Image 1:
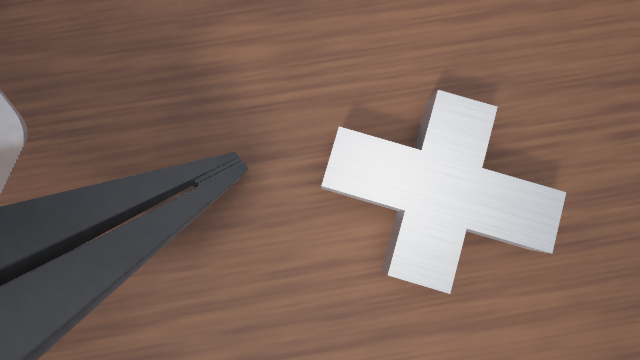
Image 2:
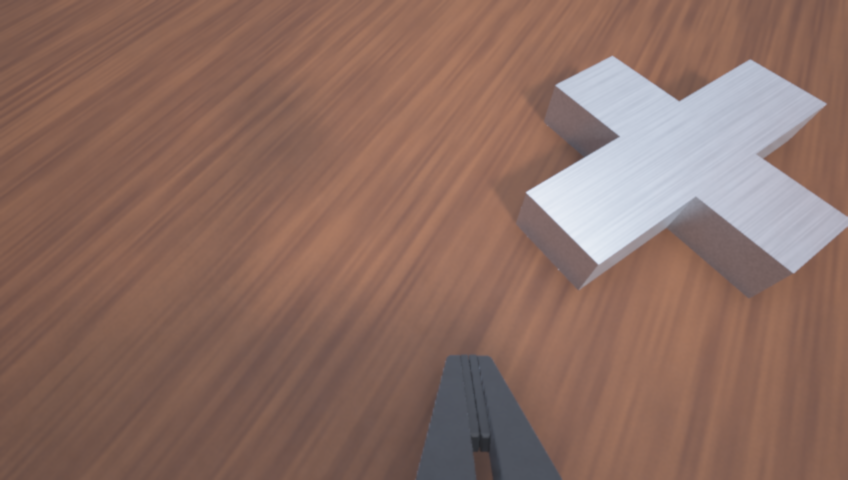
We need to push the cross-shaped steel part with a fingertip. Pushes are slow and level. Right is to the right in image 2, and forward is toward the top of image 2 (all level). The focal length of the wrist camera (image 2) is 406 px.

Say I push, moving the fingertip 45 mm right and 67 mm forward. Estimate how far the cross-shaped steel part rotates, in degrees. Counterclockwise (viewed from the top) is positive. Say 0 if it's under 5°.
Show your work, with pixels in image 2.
The push goes from (468, 361) to (588, 163).
In image 2, it goes mostly up.
The center of mass is at (672, 163). Projected to the push's height, it's at (669, 168).
The push's line passes left of the center of mass.
Pushing up, left of the center of mass, turns it clockwise.
Answer: -16

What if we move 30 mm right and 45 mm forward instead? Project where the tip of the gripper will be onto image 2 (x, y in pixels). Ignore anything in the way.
(554, 217)
